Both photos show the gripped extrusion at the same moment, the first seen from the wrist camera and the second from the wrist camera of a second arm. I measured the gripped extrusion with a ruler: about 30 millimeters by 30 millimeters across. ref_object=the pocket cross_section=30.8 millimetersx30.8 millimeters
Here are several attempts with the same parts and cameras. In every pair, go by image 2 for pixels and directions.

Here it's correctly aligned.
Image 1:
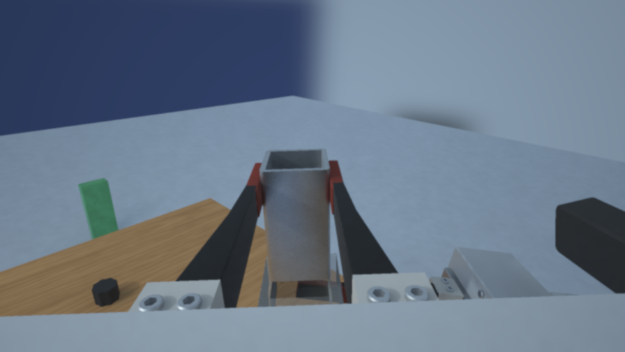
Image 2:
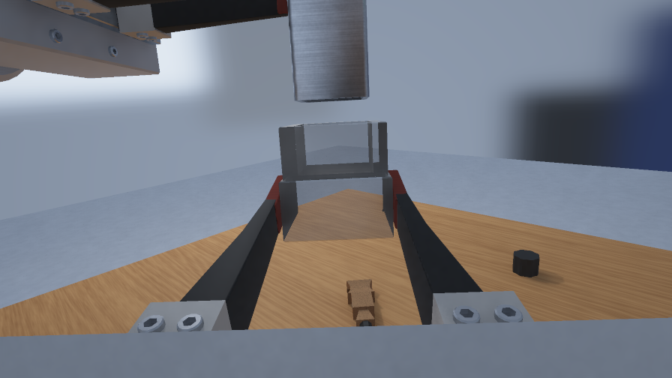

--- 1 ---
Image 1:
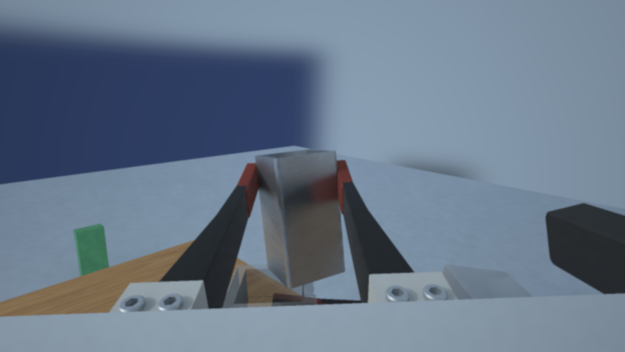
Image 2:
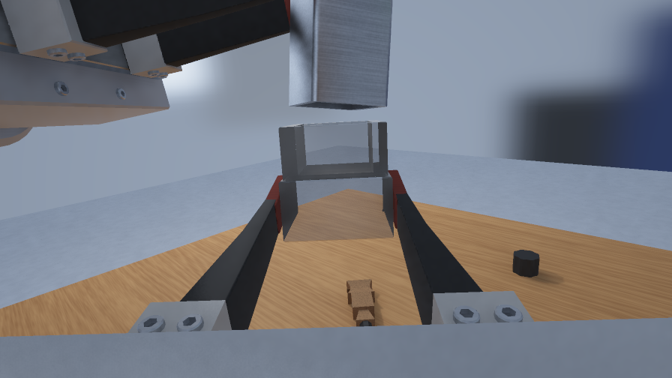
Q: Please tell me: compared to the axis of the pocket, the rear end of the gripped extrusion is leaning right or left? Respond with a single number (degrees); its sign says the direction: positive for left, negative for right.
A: -5
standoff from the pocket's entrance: 7 mm

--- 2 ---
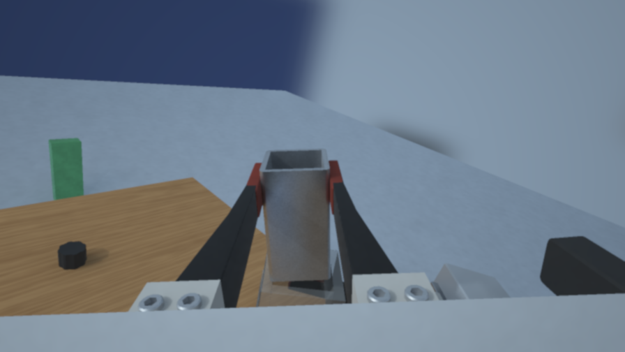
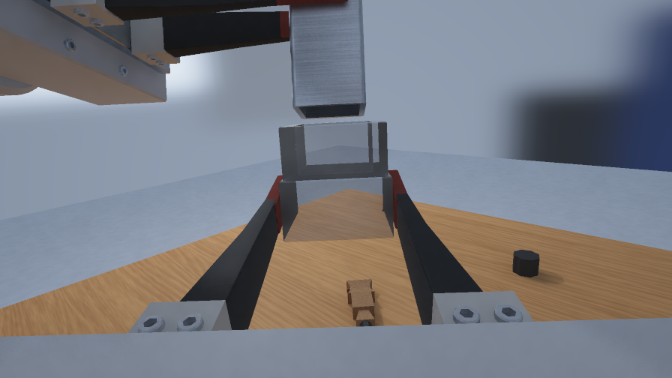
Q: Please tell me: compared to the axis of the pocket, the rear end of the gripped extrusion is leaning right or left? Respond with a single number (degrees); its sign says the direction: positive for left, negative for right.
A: -1
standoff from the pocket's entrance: 5 mm

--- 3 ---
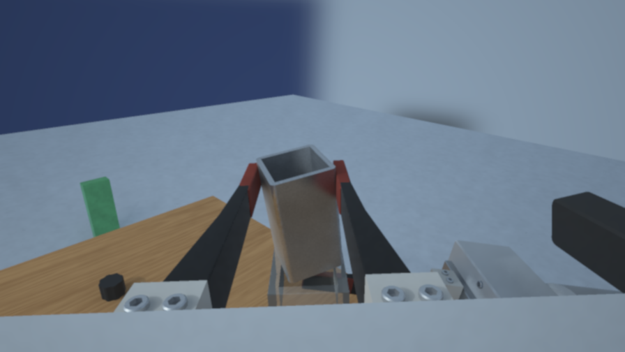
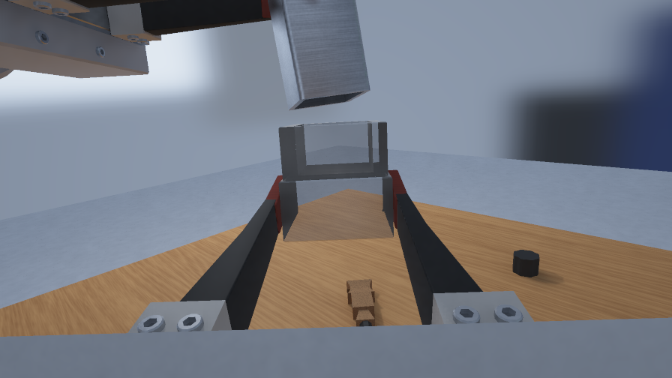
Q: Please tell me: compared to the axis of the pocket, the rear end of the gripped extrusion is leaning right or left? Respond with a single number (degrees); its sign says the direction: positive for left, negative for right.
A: 7
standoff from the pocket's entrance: 10 mm
